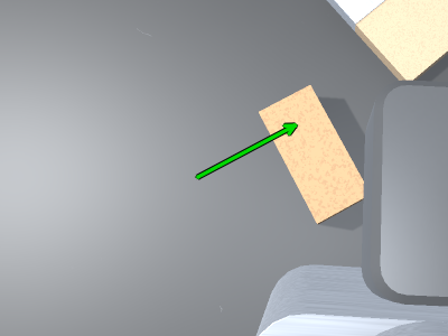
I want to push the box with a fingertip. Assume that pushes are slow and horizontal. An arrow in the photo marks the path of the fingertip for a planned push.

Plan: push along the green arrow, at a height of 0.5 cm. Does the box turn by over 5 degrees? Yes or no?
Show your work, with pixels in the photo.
The push goes from [197, 177] to [294, 125].
In the photo, it goes mostly right.
The center of mass is at [314, 155].
The push's line passes above the center of mass.
Pushing right, above the center of mass, turns it clockwise.
Answer: Yes
